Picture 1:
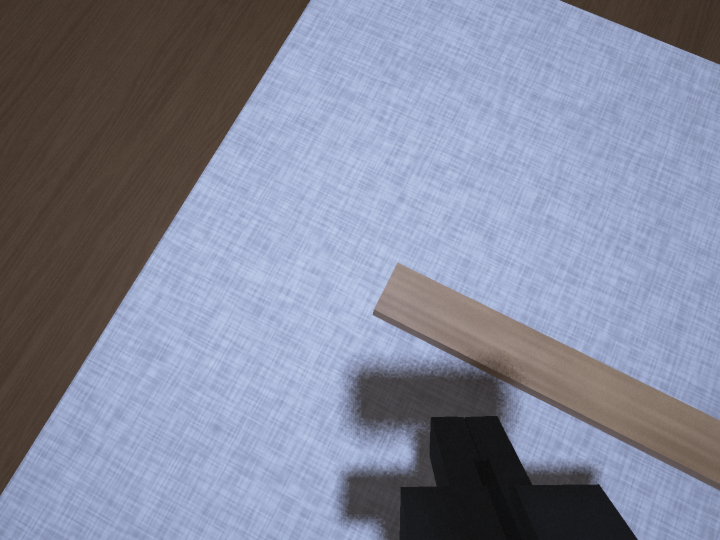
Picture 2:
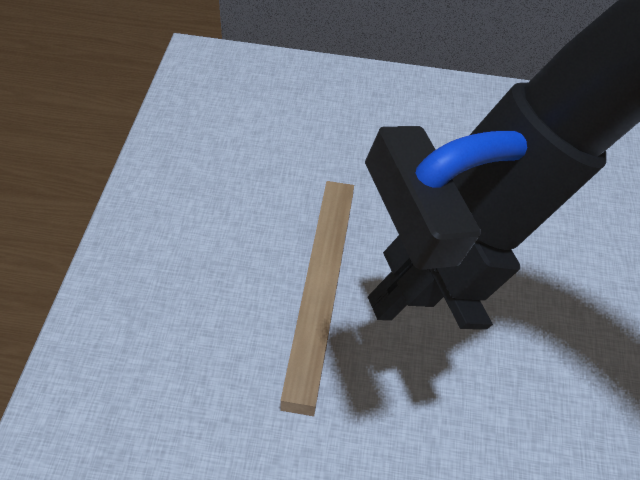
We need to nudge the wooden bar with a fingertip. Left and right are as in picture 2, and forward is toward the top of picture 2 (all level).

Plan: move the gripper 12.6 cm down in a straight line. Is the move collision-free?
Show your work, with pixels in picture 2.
Path of the gripper's tip: (379, 308) to (360, 392)
Height above the table: 9.3 cm to -3.3 cm
After 9.1 cm, a finger hits the table at (371, 373).
Answer: No
